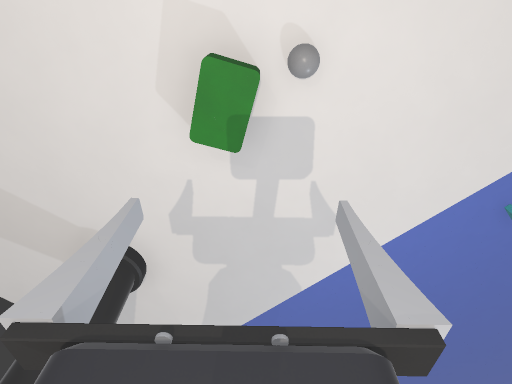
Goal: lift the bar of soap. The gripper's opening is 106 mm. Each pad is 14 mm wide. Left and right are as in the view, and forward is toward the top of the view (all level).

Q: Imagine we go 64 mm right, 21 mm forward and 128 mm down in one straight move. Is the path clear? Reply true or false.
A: true
